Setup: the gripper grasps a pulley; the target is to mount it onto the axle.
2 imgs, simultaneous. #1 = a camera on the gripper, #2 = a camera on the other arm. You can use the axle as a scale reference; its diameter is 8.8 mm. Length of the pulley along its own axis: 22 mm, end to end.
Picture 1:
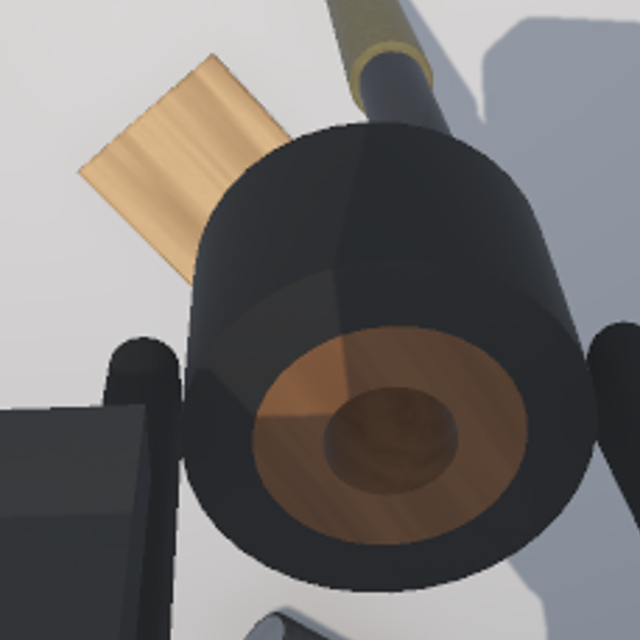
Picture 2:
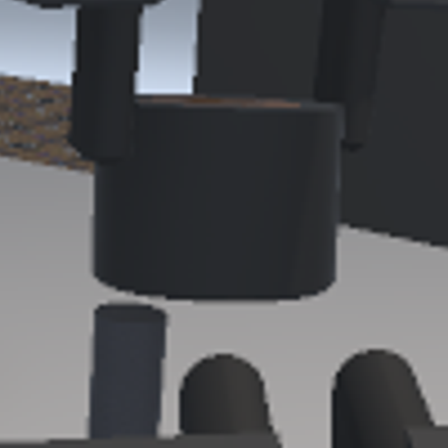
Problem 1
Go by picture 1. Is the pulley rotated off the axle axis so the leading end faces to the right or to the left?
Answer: right
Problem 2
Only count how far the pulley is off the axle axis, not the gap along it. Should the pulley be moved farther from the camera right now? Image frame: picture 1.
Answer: Yes
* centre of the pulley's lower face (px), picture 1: (371, 279)
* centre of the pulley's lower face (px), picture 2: (213, 282)
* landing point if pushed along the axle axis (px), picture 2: (210, 314)
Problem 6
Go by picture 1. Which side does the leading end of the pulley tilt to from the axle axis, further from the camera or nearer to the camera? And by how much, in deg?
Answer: nearer, 5.4°
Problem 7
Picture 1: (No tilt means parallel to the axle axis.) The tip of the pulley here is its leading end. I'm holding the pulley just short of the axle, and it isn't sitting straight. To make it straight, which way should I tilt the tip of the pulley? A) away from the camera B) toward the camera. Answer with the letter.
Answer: A
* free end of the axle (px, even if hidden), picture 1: (468, 296)
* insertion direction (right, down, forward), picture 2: [-0.06, 0.93, 0.36]
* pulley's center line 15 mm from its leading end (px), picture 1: (384, 385)
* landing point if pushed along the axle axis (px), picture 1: (366, 258)
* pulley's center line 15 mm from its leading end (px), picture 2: (217, 157)
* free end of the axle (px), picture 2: (130, 312)
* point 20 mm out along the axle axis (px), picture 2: (141, 148)
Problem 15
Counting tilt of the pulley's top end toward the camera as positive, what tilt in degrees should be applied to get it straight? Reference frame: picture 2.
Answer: 5.7°
